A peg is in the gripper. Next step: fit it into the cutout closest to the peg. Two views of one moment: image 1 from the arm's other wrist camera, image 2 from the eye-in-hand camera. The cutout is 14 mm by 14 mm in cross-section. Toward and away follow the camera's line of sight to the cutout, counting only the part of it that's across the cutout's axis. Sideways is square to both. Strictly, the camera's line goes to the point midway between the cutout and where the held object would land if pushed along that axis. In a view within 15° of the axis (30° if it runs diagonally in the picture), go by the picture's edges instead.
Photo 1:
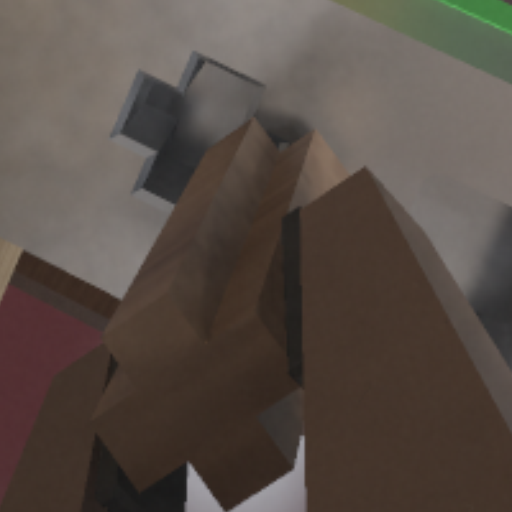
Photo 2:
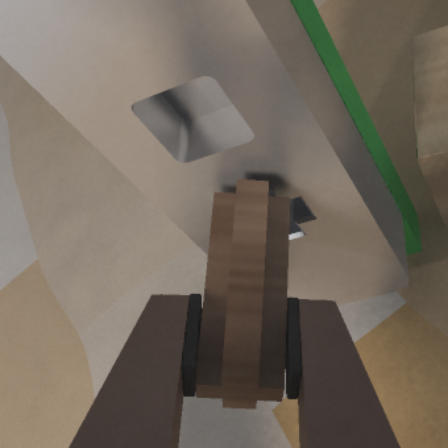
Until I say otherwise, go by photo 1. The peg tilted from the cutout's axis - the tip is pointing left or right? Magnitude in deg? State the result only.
0°
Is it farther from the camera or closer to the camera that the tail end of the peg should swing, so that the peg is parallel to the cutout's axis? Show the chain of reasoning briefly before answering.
If it were straight, the peg would be seen about 24° from end-on
It's seen about 22° from end-on
Its tail end leans 24 - 22 = 2° closer to the camera, so its tip points farther from the camera
=> Farther
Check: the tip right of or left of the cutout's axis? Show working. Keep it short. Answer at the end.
Tip at (274, 193), cutout at (197, 140)
Gap along the axis ≈ 2.6 mm
Pushed straight in, it lands at (278, 182)
Its miss has a component of 91.3 px right
Scale that way ≈ 10.91 px/mm
Offset = 91.3 / 10.91 = 8.4 mm
=> Right
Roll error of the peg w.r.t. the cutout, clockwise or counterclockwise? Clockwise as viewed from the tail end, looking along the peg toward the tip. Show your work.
Across its tip, its midline runs from (230, 133) to (319, 254)
Matched to the cutout, that would run from (207, 160) to (342, 226)
So it's rolled about 29° clockwise
=> Clockwise
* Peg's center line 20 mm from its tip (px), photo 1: (238, 290)
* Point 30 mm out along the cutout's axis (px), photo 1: (106, 290)
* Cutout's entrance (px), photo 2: (272, 218)
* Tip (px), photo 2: (252, 204)
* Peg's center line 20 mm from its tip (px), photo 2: (245, 301)
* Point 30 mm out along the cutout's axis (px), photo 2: (271, 362)
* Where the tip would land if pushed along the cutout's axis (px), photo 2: (252, 192)
